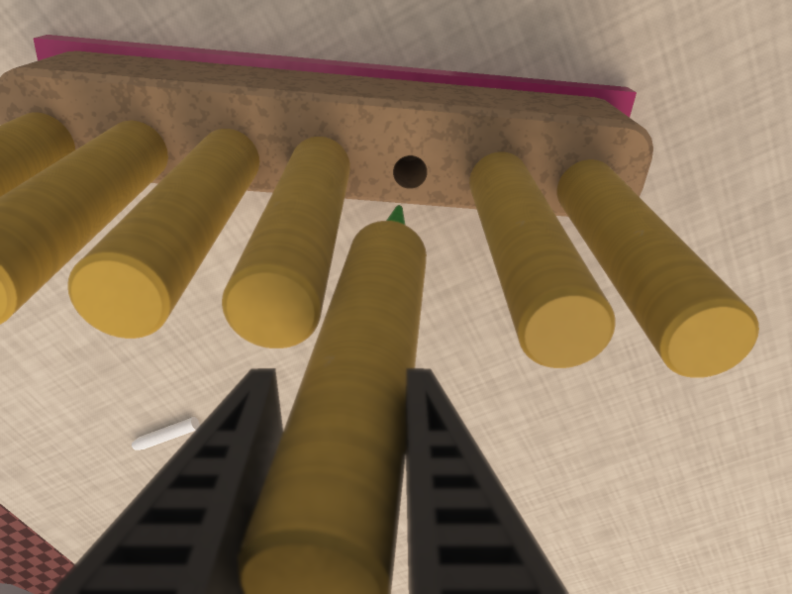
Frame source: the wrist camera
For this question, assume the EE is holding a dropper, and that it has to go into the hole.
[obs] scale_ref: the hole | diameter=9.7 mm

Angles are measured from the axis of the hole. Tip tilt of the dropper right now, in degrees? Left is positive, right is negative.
-5°
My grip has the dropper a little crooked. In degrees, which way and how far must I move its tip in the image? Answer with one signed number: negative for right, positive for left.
5°
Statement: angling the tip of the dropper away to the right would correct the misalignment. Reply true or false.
false
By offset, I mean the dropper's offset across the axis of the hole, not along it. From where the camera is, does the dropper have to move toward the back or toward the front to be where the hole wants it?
front
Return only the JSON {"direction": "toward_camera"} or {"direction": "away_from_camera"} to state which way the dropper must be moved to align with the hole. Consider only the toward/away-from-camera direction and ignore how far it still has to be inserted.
{"direction": "toward_camera"}
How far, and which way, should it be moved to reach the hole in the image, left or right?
3.4 mm right
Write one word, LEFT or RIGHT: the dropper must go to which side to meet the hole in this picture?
RIGHT
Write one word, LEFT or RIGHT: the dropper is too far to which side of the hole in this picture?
LEFT
